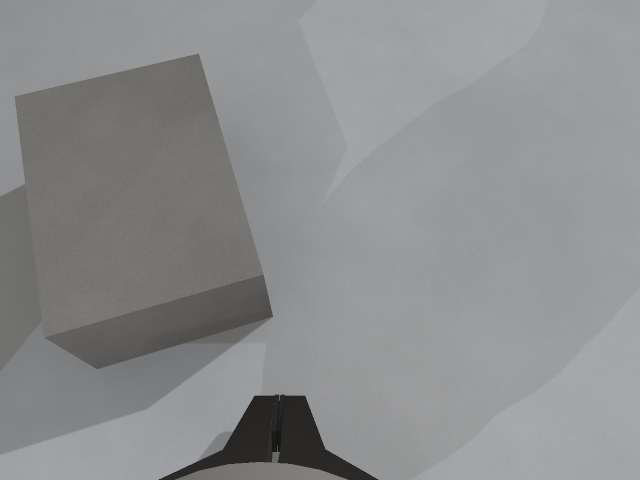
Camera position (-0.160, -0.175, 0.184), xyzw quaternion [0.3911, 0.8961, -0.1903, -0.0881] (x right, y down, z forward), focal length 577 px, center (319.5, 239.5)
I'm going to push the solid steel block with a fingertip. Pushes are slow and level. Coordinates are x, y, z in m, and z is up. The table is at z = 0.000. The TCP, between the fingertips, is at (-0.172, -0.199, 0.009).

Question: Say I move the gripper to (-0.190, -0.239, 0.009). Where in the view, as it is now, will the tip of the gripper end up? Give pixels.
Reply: (231, 276)

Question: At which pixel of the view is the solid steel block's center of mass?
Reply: (148, 210)

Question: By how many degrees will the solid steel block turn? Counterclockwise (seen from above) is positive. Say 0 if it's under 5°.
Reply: 6

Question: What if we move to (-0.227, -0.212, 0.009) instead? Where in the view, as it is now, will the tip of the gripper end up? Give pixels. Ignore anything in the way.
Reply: (370, 252)

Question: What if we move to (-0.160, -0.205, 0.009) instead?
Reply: (236, 424)

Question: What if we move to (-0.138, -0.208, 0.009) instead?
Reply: (175, 475)
